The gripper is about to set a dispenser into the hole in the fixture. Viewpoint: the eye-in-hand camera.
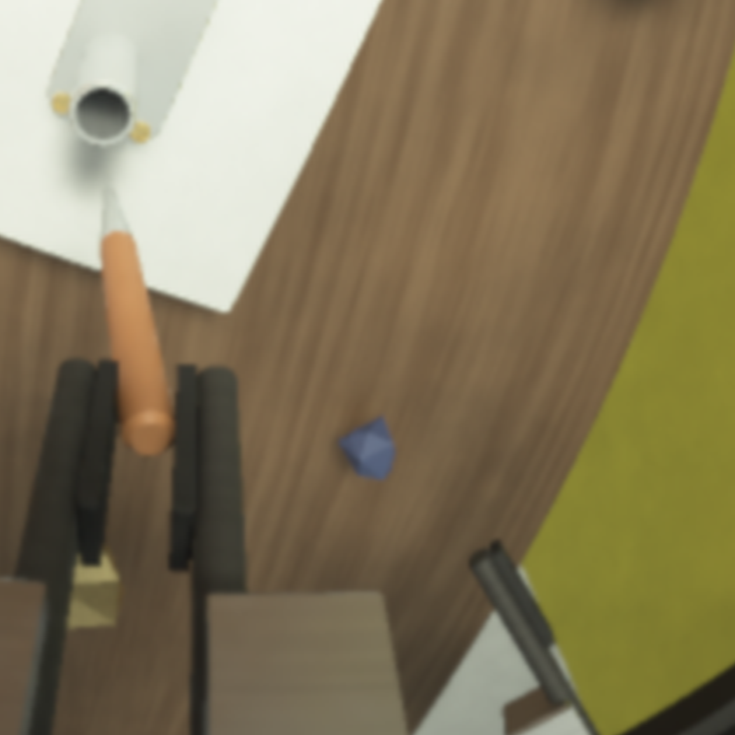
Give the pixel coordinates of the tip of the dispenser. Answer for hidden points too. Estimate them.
(107, 181)

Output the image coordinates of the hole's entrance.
(102, 114)

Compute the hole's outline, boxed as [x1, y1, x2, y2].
[75, 87, 130, 140]

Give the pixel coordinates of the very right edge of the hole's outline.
(130, 117)

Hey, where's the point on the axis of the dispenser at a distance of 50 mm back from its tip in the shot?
(124, 287)

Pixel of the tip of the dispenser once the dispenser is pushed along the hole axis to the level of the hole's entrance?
(110, 160)

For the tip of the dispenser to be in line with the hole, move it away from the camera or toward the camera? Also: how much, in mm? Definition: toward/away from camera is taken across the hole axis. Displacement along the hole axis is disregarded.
Toward, 10.6 mm

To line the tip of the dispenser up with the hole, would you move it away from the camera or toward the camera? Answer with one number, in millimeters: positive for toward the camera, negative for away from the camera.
10.6

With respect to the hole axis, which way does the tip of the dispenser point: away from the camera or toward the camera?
Away

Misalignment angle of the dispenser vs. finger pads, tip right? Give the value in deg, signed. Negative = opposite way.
-8.4

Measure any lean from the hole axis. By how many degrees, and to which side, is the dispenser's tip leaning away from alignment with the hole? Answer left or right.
4.8 degrees, left
